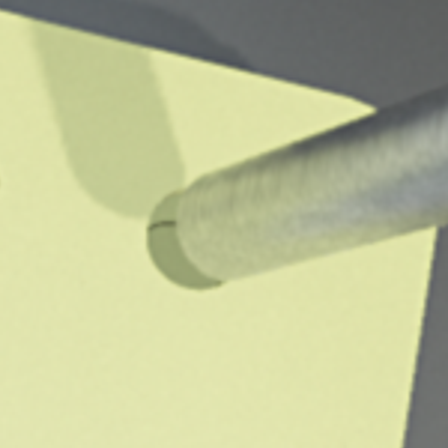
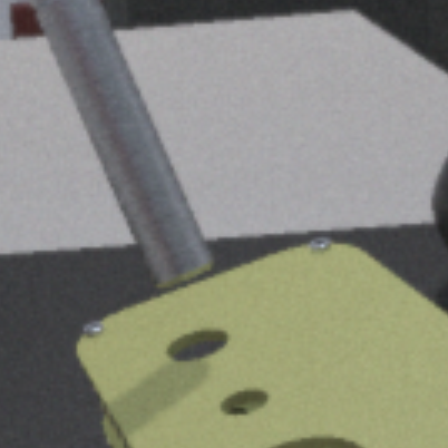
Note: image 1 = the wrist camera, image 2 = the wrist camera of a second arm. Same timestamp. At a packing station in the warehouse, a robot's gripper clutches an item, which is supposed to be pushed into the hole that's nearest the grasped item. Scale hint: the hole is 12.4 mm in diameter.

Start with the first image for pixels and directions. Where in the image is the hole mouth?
(198, 238)
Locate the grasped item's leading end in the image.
(218, 227)
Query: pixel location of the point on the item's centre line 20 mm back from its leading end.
(323, 194)
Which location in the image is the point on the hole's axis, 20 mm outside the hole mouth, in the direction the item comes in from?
(229, 198)
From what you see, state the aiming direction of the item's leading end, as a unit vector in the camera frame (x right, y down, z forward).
[-0.59, 0.25, 0.77]
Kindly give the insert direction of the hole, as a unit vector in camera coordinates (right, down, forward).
[-0.25, 0.32, 0.91]
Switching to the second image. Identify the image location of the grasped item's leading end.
(186, 278)
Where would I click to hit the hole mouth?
(197, 344)
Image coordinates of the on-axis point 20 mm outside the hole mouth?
(168, 252)
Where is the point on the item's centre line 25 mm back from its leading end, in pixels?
(133, 158)
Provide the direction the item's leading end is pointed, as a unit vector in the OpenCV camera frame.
[0.39, 0.92, -0.04]
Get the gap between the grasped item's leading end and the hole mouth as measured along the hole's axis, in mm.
14
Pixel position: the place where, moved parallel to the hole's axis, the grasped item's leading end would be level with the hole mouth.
(205, 340)
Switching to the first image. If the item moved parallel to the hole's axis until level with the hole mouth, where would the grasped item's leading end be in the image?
(198, 252)
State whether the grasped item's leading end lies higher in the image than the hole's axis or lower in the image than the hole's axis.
lower
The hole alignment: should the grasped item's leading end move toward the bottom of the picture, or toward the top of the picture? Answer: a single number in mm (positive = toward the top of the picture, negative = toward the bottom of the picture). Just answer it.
2
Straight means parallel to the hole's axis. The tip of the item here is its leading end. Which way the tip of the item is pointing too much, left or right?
It points too much to the left.
